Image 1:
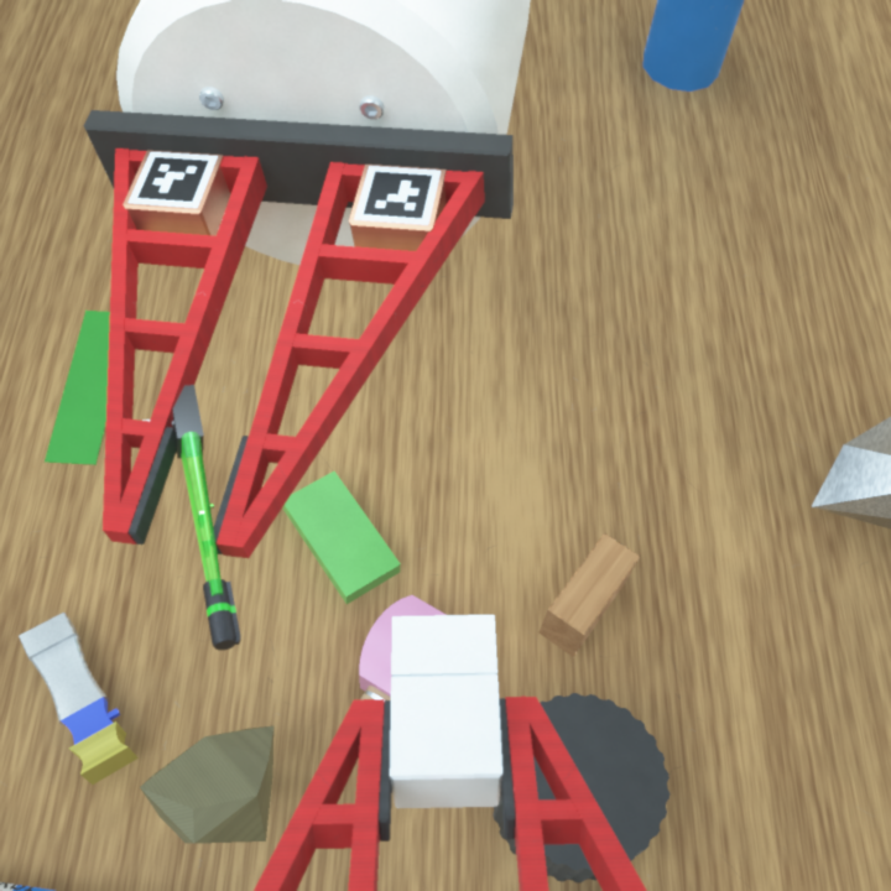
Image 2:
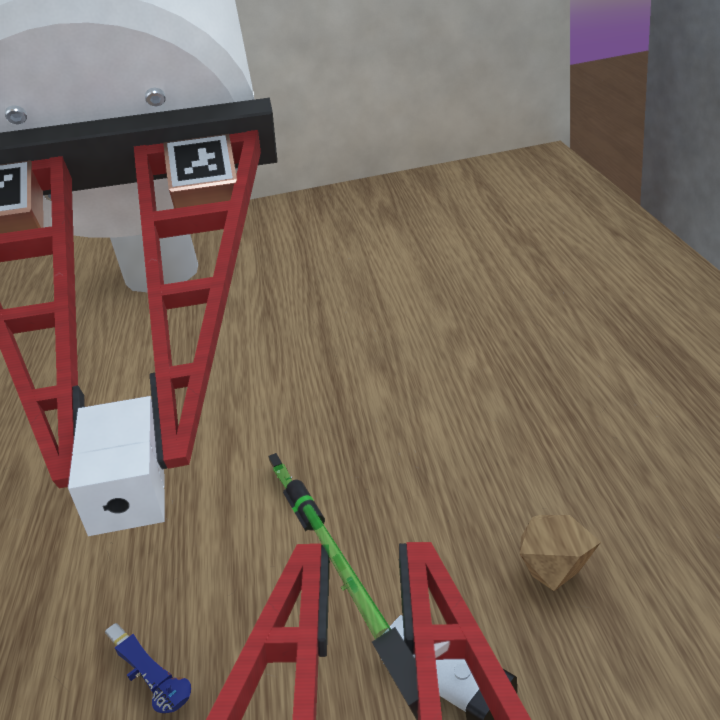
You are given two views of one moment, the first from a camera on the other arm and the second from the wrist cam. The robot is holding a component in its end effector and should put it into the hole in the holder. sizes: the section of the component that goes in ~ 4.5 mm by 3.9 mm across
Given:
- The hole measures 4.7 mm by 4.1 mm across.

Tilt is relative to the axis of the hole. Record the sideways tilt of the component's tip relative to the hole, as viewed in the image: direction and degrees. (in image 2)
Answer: Left, 15°
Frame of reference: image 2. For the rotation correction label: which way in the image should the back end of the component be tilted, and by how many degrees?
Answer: Left, 15°
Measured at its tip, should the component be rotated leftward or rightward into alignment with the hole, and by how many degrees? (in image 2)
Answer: Rightward, 15°
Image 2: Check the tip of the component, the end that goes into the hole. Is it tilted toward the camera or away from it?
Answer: Away from it
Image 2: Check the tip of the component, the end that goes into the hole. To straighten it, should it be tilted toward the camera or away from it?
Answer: Toward the camera
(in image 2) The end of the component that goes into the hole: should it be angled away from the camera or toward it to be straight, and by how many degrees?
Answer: Toward the camera, 2°
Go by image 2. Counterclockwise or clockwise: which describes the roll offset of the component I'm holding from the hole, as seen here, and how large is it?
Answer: Counterclockwise, 13°.
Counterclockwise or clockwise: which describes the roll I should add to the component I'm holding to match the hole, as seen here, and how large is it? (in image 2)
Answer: Clockwise, 13°.
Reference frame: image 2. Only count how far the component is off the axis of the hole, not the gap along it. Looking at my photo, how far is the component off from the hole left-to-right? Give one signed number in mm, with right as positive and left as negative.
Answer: +34.5 mm
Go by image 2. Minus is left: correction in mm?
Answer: -34.5 mm
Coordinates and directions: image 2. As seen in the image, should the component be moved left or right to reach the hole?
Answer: Left
